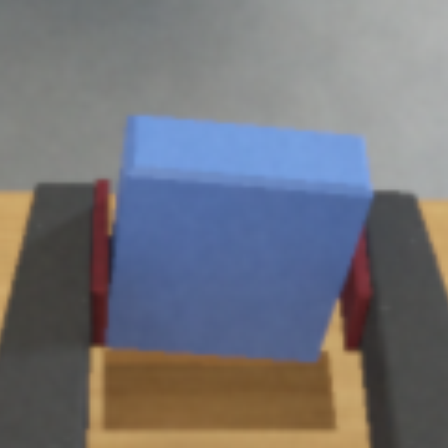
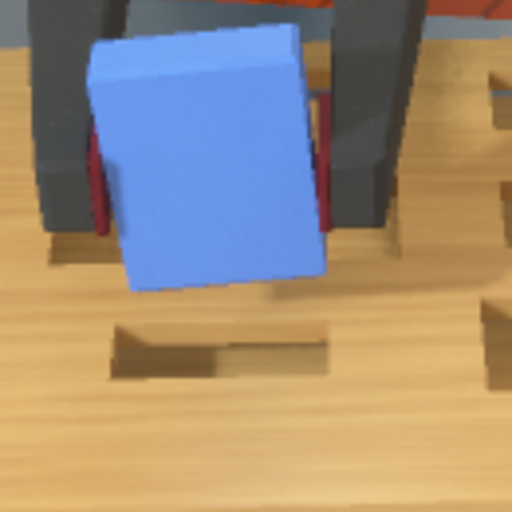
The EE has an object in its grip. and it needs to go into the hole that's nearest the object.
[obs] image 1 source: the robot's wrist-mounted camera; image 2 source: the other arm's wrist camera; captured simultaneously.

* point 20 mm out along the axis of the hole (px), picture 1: (230, 284)
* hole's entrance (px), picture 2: (220, 349)
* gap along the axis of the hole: 12 mm
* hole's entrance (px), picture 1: (218, 389)
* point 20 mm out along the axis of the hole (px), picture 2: (209, 211)
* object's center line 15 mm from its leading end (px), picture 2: (211, 160)
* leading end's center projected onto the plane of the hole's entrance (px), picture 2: (235, 349)
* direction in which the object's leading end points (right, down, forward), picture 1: [-0.13, 0.59, 0.79]

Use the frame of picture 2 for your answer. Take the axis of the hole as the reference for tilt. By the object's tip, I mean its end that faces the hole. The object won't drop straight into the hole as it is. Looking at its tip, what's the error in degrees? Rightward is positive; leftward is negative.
+5°

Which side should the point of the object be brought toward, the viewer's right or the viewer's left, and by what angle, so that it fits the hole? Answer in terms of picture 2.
The viewer's left, 5°
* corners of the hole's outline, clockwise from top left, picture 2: (114, 324), (329, 319), (329, 375), (109, 379)
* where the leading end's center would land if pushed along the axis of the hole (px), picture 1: (202, 389)
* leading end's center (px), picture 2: (229, 268)
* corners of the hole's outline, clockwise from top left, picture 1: (103, 348), (328, 350), (337, 431), (102, 430)
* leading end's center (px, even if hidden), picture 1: (208, 329)
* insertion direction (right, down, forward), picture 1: [-0.05, 0.60, 0.80]
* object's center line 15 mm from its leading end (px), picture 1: (228, 243)

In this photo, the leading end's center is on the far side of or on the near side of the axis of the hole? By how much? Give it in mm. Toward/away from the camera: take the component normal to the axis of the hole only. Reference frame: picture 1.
0 mm
